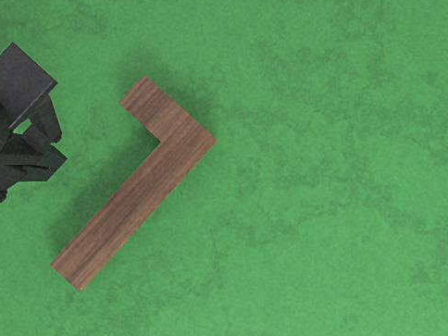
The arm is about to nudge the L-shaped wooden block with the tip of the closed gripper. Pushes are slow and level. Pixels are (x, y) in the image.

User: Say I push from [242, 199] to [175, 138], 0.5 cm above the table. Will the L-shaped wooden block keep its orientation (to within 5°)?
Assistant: No
